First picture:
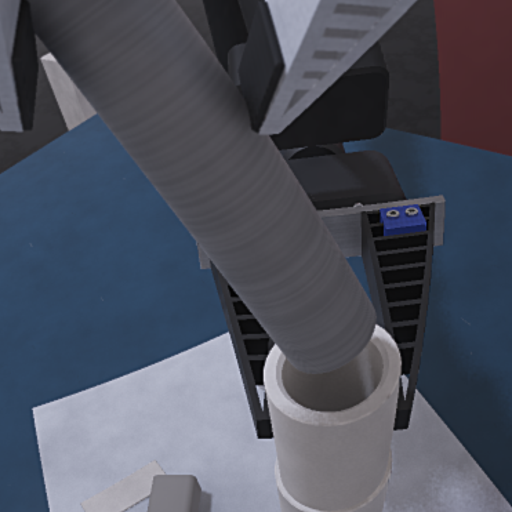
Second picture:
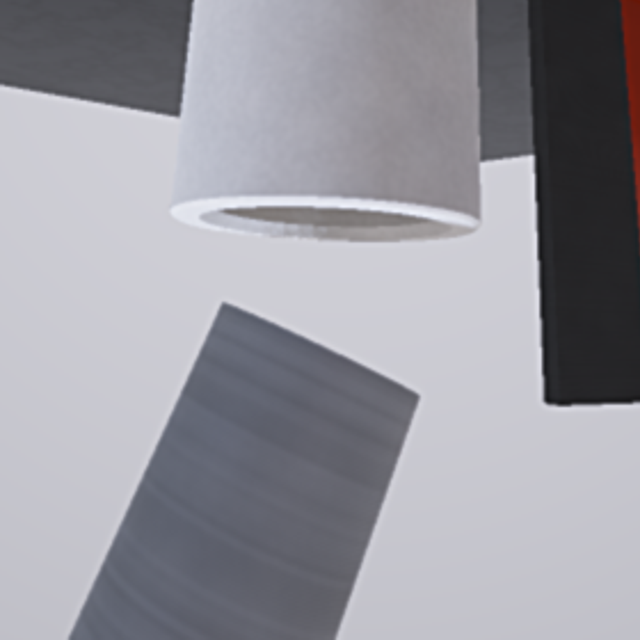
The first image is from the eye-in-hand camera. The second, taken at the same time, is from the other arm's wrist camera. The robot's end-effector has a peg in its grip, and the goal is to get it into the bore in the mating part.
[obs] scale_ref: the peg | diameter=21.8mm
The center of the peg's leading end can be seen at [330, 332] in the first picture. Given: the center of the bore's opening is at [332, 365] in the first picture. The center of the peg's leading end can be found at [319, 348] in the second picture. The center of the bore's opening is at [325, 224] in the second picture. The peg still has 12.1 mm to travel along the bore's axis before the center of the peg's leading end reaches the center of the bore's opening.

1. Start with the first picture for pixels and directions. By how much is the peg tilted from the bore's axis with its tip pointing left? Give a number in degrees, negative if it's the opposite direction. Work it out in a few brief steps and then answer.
Tip at [330, 332]
50 mm back along its center line: [211, 160]
If it were straight, that would be at [310, 134]
The difference has a component of 103.2 px left
At about 5.75 px/mm, that's 103.2 / 5.75 = 17.9 mm
Its back end leans asin(17.9 / 50) = 21° that way, so its tip points right
=> -21

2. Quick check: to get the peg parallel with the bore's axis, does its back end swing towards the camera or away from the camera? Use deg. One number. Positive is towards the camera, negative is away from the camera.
2

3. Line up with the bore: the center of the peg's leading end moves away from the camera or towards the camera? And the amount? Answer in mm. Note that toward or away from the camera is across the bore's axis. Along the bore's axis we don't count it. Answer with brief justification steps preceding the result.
The first picture: tip at [330, 332], bore at [332, 365]
The second picture: tip at [319, 348], bore at [325, 224]
Let g be the gap along the axis, d the offset away from the first picture's camera, and s the offset to the right in the first picture
s ≈ 0.0 mm
In the first picture it looks 7.4 mm out along the axis: 0.6 g + 0.8 d = 7.4
In the second picture it looks 12.0 mm out along the axis: 0.99 g - 0.12 d = 12.0
Solving: g = 12.1 mm, d = 0.1 mm
=> 0.1 mm towards

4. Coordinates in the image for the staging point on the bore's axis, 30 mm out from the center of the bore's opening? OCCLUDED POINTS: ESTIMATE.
[326, 275]

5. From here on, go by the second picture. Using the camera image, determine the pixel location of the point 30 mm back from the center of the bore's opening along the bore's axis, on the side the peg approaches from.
[310, 558]

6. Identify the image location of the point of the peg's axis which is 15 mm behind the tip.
[254, 508]

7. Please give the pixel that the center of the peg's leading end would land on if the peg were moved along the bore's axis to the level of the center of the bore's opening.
[325, 224]

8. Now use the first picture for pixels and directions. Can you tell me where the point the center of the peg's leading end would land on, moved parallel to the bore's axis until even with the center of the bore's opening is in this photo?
[332, 364]

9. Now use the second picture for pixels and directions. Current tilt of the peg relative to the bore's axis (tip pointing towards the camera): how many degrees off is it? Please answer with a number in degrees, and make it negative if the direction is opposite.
-2
